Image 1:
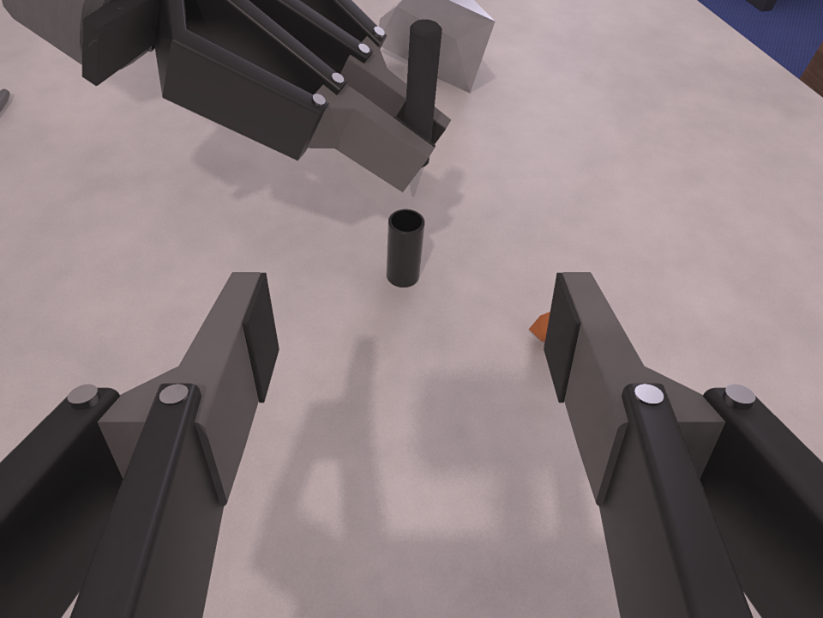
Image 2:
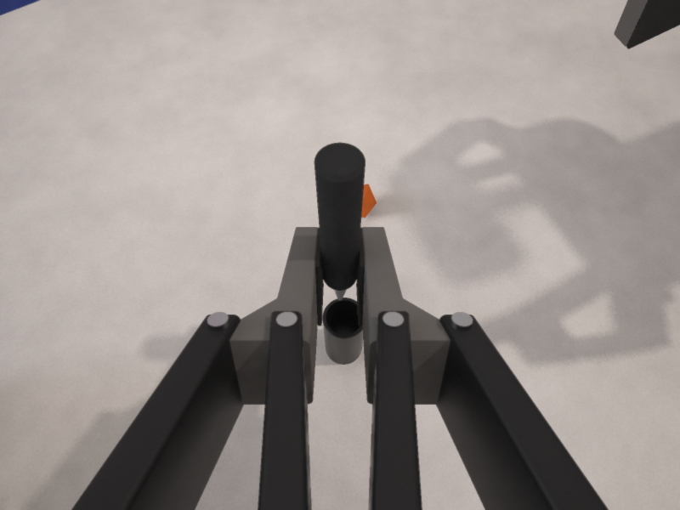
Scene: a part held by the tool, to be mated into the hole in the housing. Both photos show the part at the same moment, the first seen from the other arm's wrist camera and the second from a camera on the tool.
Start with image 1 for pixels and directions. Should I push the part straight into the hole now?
Yes. It's lined up and straight, so slide it straight in.
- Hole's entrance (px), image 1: [406, 220]
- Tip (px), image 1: [413, 195]
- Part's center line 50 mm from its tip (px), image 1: [421, 90]
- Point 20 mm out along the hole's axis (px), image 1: [409, 186]
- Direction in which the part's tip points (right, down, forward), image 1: [-0.06, 0.62, 0.78]
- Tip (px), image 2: [340, 298]
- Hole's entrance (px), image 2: [344, 317]
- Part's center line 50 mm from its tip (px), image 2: [339, 220]
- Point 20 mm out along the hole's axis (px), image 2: [344, 296]
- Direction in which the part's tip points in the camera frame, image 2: [0.00, 0.48, 0.88]
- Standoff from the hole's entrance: 14.0 mm
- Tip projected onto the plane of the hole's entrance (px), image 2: [340, 313]
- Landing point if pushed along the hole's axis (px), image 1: [411, 219]
